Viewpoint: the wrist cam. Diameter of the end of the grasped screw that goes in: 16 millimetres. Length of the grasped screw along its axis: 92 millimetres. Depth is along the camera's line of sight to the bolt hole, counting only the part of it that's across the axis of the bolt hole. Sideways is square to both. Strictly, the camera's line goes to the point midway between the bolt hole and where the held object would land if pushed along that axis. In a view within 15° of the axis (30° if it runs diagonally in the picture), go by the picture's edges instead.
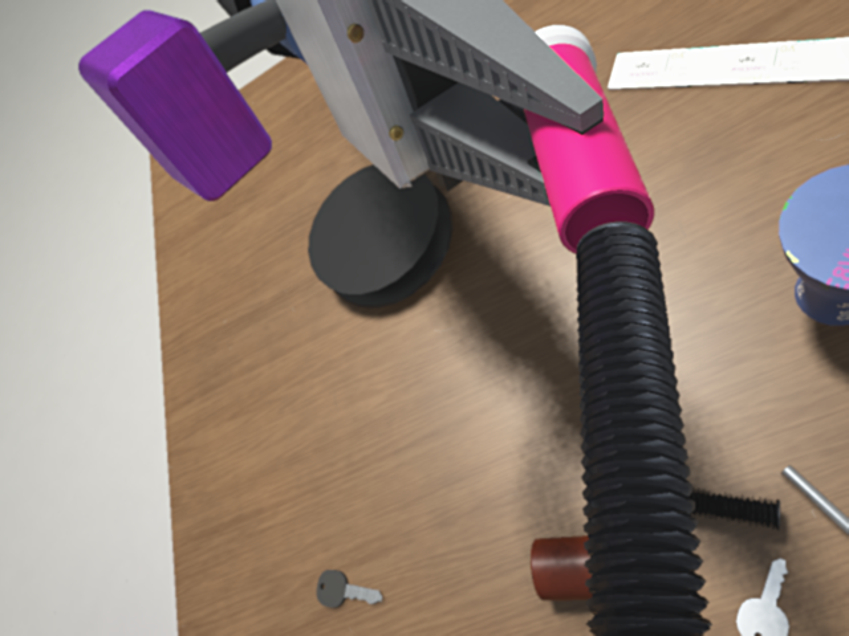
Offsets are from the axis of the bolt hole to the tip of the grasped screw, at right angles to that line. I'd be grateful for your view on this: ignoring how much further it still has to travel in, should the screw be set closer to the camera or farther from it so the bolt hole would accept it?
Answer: closer
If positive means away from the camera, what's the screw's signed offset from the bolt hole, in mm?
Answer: +4 mm
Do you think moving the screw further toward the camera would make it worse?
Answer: No
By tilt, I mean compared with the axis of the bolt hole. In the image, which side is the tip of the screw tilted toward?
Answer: Right
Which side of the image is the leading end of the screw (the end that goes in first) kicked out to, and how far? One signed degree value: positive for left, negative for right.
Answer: -10°
